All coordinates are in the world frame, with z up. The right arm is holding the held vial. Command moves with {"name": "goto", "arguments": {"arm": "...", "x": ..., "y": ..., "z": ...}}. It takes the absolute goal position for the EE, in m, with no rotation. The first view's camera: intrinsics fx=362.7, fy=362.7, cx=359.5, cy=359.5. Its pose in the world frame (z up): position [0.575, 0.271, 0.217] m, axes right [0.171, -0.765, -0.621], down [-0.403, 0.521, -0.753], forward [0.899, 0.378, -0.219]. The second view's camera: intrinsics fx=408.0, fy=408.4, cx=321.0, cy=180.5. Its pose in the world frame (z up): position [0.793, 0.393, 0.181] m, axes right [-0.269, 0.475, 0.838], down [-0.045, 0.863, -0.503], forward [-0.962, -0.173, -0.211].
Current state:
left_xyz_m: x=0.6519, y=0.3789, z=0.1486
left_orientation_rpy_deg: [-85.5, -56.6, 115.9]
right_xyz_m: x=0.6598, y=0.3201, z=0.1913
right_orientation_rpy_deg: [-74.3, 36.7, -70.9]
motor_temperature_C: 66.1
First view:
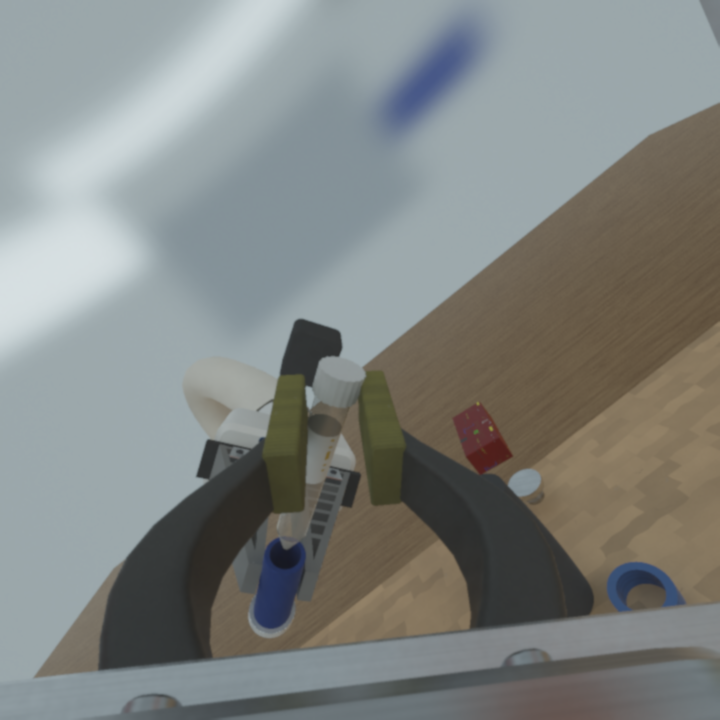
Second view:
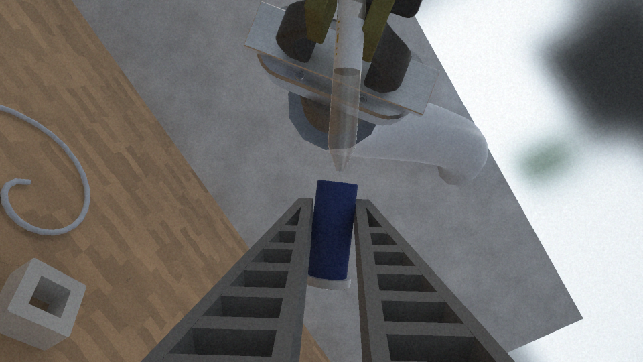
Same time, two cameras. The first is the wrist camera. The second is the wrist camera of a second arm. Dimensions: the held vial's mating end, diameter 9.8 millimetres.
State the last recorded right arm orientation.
[-74.3, 36.7, -70.9]
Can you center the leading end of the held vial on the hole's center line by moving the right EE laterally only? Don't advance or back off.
{"name": "goto", "arguments": {"arm": "right", "x": 0.6596, "y": 0.3199, "z": 0.1910}}
